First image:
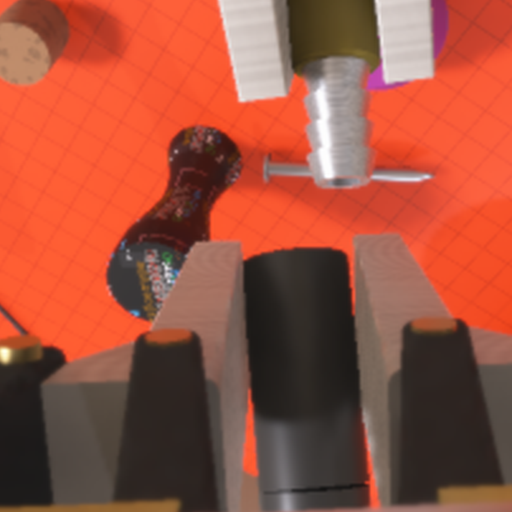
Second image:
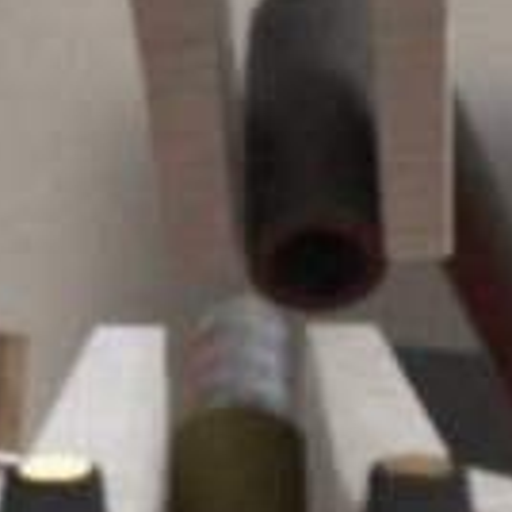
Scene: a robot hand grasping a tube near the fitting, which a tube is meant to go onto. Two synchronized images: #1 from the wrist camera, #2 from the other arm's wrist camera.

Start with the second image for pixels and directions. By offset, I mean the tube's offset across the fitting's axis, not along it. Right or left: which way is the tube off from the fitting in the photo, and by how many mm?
Right, 8 mm
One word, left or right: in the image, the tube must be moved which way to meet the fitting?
left
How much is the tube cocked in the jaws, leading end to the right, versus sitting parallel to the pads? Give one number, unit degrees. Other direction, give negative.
2
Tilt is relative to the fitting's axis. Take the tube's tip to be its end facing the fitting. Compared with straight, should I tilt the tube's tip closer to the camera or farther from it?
Closer to the camera.
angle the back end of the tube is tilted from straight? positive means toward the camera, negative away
+2°
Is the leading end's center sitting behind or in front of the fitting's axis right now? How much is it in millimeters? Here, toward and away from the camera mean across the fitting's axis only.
behind, 1 mm
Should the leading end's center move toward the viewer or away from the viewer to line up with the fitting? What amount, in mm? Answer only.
toward, 1 mm
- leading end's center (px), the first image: [294, 258]
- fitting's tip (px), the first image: [343, 182]
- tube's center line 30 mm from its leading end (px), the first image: [311, 460]
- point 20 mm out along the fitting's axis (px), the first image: [351, 314]
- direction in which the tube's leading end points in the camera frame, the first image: [-0.09, -0.98, 0.18]
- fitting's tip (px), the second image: [243, 323]
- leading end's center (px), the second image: [317, 264]
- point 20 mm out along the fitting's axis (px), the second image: [246, 202]
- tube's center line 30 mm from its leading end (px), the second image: [308, 95]
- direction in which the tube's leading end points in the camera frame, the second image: [0.01, 0.75, -0.66]
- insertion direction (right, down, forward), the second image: [-0.02, 0.73, -0.68]
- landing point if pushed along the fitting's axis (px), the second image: [318, 332]
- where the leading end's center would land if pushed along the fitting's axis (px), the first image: [290, 188]
